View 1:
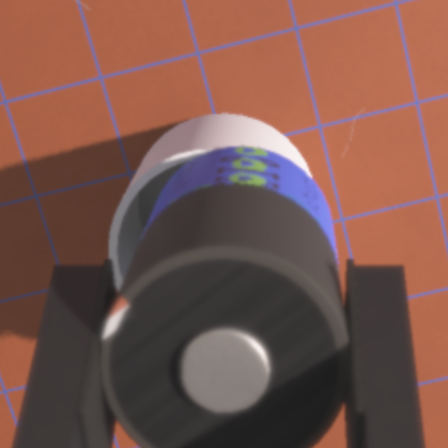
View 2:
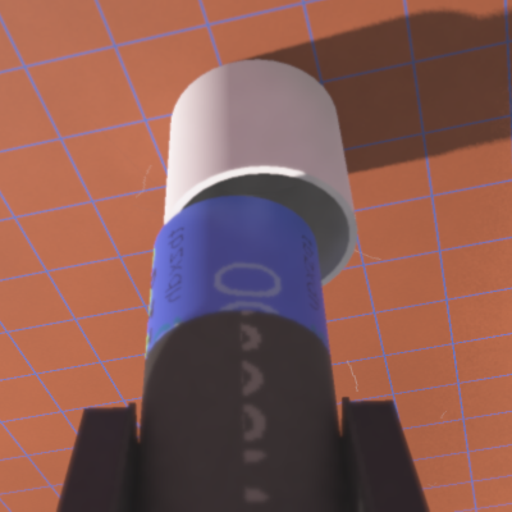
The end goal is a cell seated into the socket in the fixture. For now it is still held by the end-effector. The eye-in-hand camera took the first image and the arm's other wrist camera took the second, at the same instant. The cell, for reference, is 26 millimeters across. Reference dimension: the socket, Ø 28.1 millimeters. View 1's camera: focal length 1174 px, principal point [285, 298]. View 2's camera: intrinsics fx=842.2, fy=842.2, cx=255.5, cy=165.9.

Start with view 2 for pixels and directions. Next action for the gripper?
Move the cell 4.1 mm right and 2.8 mm toward the camera. Then slide it straight in.
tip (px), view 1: [242, 234]
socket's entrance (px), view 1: [214, 253]
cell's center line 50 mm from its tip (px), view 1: [225, 368]
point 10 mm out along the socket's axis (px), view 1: [210, 275]
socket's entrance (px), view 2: [260, 240]
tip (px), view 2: [235, 254]
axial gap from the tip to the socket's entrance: 0.2 mm
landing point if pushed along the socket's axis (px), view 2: [235, 253]
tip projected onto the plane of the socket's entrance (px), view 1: [242, 234]
